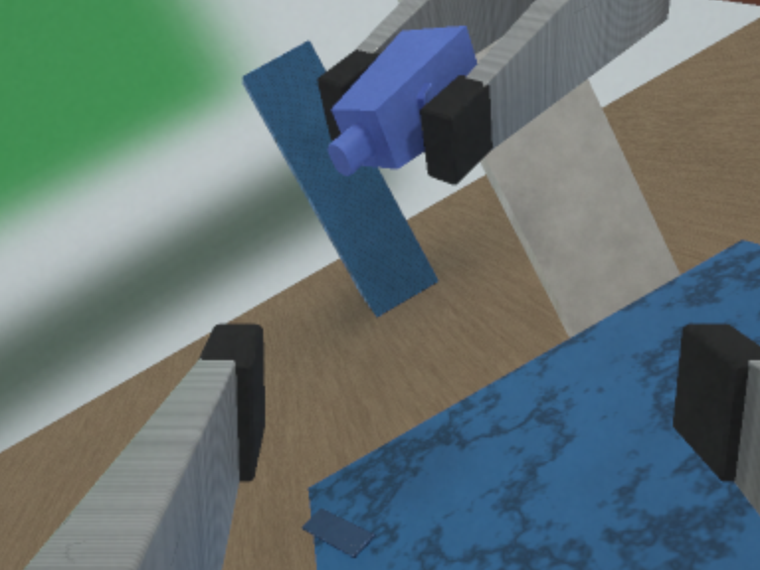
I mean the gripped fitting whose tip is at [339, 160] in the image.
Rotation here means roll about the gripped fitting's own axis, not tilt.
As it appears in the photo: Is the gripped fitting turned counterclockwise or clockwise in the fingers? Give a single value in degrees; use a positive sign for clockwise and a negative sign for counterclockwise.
-15
